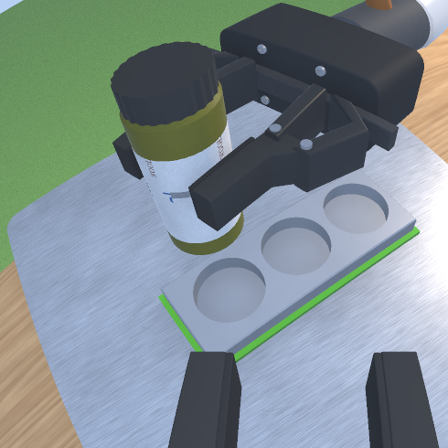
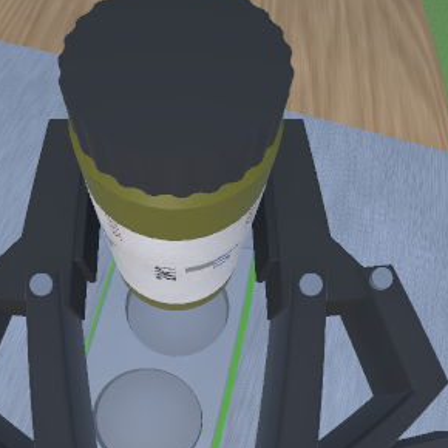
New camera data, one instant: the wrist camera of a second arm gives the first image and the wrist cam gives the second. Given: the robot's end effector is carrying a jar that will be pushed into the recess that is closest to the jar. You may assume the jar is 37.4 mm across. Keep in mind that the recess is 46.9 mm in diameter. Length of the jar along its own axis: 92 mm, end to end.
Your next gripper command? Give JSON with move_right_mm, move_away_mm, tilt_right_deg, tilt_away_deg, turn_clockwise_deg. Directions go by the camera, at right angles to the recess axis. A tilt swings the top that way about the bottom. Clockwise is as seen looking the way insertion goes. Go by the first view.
{"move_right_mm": 1.4, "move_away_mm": 1.5, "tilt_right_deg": 0, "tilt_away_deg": 0, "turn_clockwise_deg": 0}
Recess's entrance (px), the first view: (228, 288)
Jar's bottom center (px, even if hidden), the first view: (206, 225)
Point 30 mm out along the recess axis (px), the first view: (221, 264)
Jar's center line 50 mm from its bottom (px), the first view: (185, 152)
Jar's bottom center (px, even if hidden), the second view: (176, 254)
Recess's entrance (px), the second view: (177, 306)
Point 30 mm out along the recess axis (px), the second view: (177, 290)
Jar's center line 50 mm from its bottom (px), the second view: (176, 183)
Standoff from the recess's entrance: 69.5 mm
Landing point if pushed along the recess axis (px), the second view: (176, 301)
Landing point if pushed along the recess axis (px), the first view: (227, 291)
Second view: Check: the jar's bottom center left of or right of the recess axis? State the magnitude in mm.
Left, 0.5 mm
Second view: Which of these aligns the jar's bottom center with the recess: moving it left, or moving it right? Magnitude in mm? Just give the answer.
Right, 0.5 mm
